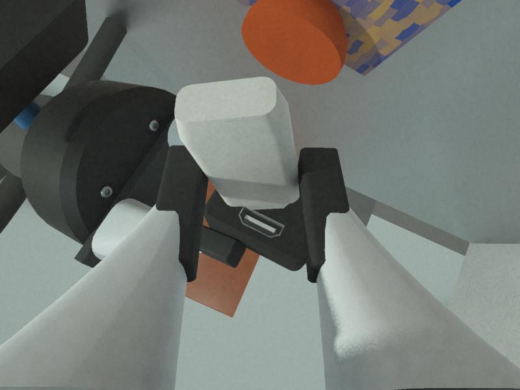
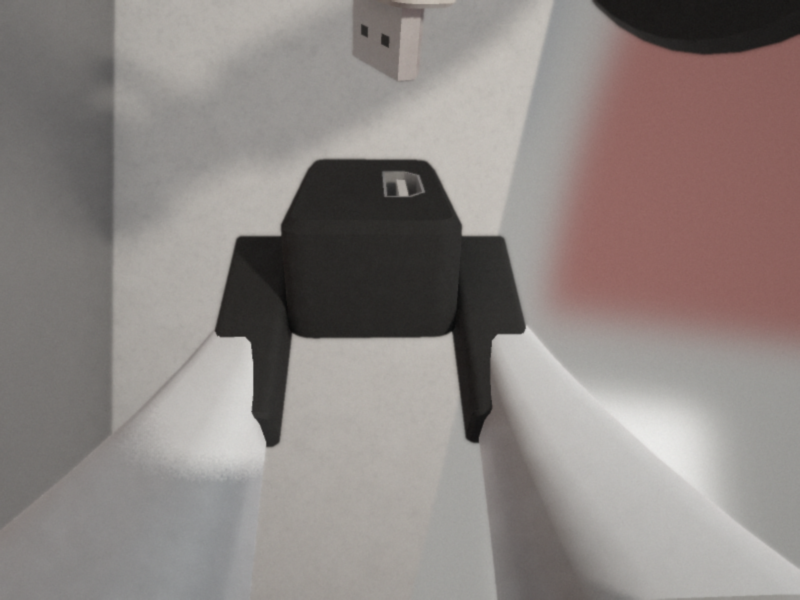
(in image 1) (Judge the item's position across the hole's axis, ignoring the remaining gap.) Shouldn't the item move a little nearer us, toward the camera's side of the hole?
Yes
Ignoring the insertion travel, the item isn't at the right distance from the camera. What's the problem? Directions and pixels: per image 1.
It's too far from the camera.
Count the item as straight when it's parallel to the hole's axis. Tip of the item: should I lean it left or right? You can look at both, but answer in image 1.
Left.
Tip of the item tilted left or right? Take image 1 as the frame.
Right
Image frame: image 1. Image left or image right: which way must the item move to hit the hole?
Image left
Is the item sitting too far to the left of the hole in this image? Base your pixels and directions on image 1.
No
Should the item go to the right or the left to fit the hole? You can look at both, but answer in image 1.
It should go to the left.
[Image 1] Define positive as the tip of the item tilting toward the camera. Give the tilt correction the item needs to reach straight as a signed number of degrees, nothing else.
-2
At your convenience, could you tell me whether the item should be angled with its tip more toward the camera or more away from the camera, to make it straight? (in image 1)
Away
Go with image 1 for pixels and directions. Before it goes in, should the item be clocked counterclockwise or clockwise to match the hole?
clockwise
